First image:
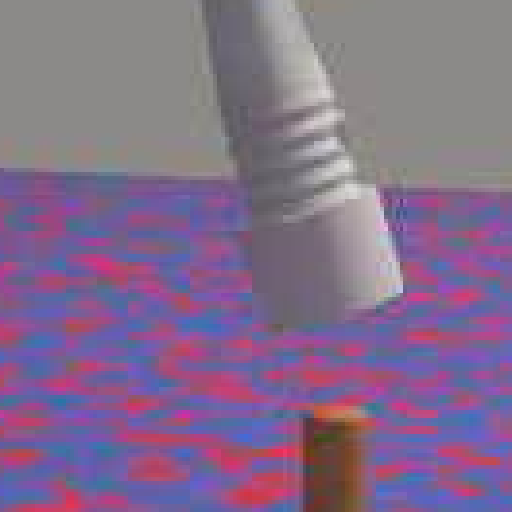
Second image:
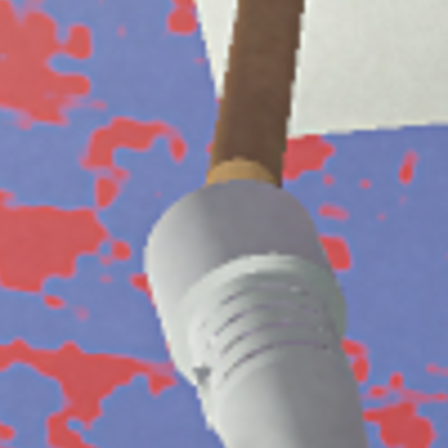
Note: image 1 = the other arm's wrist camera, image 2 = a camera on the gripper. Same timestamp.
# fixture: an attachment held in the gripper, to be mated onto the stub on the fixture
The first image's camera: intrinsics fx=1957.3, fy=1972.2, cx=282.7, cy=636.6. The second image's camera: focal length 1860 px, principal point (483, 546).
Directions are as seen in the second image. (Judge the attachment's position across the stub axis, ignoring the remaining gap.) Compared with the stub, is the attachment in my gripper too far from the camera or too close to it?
It's too close to the camera.
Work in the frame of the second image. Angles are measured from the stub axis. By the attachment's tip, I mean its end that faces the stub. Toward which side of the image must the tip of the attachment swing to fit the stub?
Right
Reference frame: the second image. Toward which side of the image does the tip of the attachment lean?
Left
